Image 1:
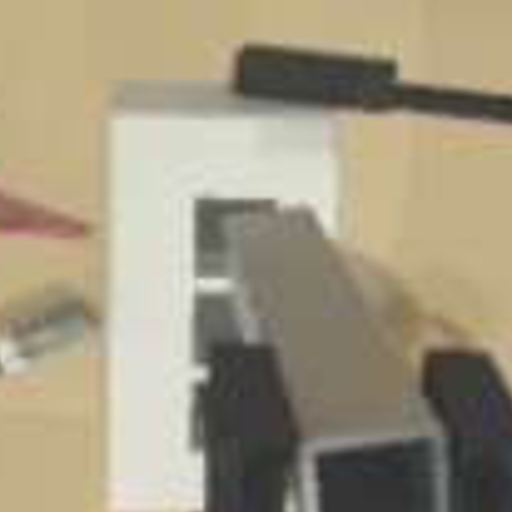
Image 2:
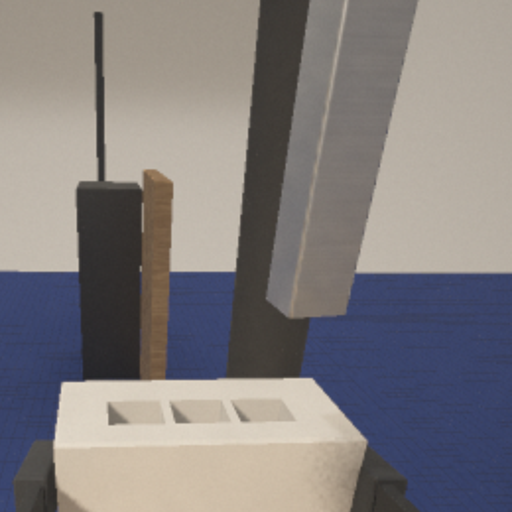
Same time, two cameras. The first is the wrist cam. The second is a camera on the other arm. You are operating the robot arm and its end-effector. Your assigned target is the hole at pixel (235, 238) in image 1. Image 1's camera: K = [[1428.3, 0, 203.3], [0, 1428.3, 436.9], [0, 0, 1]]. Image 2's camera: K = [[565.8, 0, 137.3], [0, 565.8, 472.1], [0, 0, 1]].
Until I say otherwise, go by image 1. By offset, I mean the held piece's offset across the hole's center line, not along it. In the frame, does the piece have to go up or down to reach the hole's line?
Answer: It has to go down in the frame.

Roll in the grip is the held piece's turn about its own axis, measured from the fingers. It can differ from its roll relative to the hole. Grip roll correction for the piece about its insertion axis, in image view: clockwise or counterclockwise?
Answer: clockwise

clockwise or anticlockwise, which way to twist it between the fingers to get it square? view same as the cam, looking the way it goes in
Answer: clockwise

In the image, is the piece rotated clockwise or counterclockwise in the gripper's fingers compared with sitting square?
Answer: counterclockwise

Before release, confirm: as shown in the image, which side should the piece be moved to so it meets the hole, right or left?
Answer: Left

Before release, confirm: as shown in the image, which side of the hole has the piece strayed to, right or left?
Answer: Right

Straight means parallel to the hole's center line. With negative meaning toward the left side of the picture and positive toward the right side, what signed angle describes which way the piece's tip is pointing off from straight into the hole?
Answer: -4.1°

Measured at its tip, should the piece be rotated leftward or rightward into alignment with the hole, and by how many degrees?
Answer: Rightward, 4.1°

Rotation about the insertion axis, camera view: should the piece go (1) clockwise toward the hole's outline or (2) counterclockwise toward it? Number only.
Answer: 1

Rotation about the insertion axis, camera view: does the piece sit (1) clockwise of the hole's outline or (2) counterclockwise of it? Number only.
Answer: 2
